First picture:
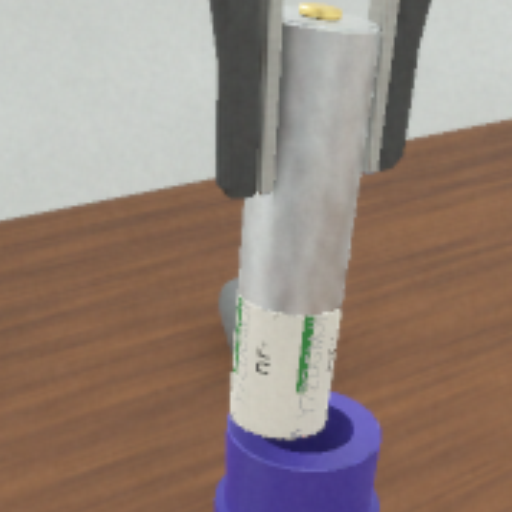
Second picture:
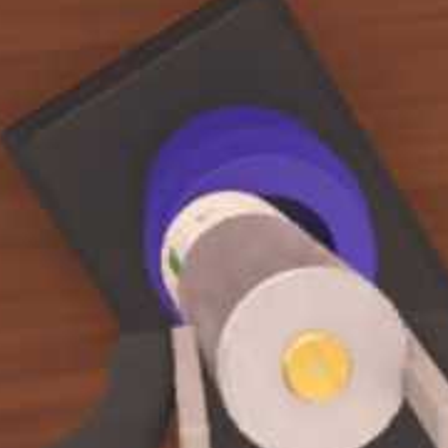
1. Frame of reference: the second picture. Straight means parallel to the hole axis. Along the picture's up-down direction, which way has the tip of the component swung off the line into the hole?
Downward
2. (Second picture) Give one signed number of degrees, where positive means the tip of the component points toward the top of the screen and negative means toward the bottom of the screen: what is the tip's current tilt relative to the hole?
-2
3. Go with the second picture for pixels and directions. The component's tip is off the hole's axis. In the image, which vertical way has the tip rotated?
Down
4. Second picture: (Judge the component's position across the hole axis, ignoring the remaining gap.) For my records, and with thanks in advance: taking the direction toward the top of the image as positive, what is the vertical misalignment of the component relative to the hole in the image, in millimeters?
+1.4 mm
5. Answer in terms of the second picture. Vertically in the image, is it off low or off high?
High
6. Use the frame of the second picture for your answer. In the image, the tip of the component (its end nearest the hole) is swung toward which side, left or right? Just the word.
left
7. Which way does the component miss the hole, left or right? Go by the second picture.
left
